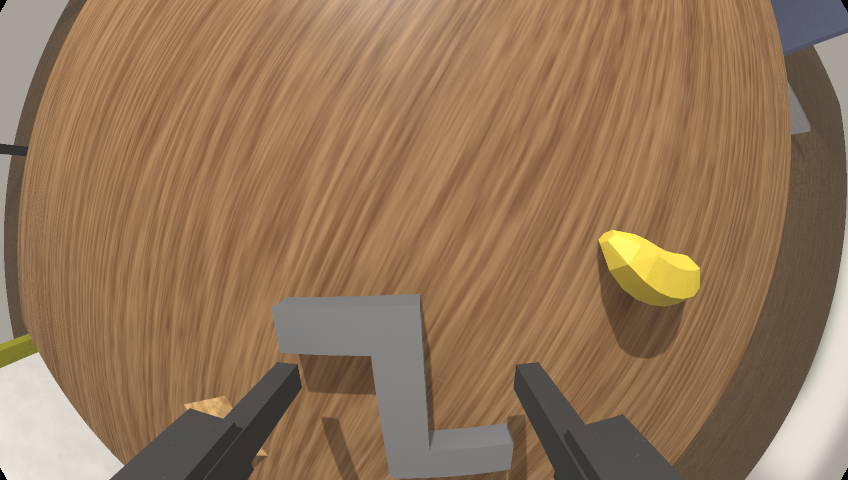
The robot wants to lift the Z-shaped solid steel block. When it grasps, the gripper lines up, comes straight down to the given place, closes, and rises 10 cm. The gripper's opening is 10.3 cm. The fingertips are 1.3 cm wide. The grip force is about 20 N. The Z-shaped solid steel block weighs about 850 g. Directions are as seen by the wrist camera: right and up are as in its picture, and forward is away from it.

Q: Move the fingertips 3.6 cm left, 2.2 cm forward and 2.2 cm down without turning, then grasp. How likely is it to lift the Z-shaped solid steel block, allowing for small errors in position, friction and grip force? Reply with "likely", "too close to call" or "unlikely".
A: likely
